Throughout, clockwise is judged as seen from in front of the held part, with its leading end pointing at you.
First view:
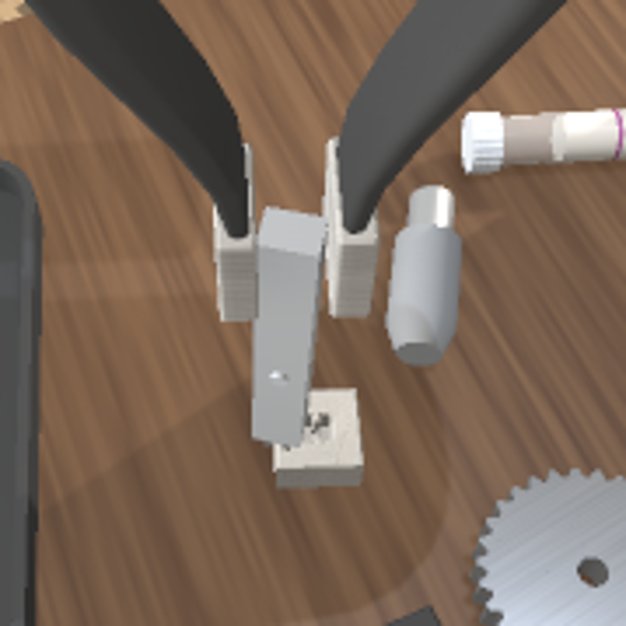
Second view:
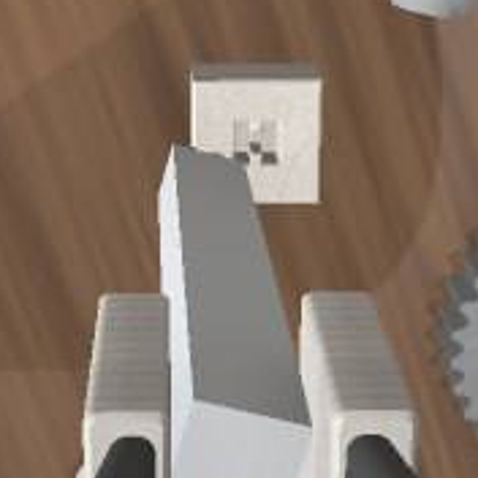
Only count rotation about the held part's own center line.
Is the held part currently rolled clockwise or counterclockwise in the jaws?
Counterclockwise
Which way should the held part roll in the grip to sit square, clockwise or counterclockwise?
Clockwise
